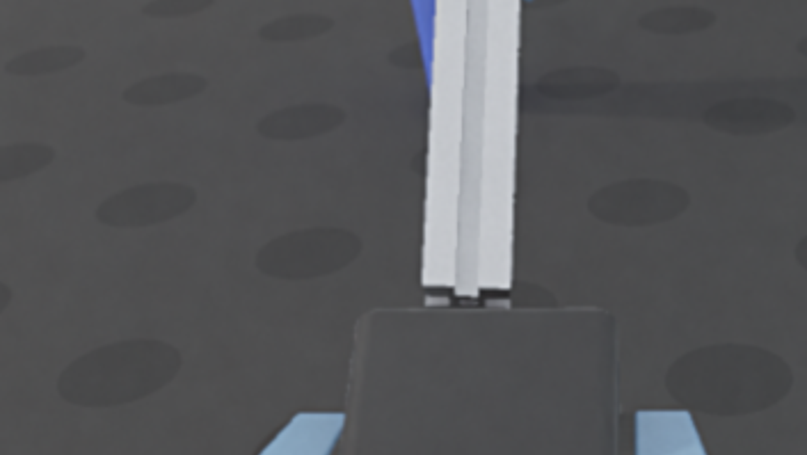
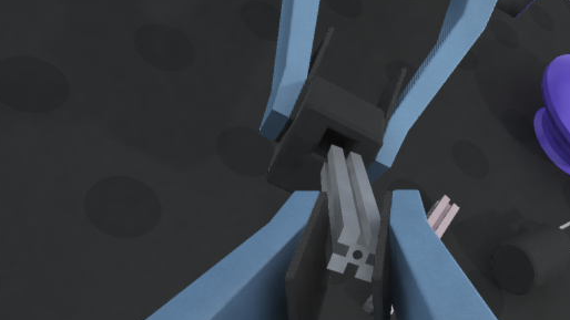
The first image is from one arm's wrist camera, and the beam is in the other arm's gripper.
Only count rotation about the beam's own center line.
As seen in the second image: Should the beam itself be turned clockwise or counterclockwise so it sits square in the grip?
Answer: counterclockwise

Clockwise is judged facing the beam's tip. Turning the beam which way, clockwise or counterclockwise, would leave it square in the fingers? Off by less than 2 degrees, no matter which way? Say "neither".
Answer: clockwise

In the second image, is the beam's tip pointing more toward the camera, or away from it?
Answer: away

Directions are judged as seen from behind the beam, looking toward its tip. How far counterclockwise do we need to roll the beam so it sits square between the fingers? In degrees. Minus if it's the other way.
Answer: +24
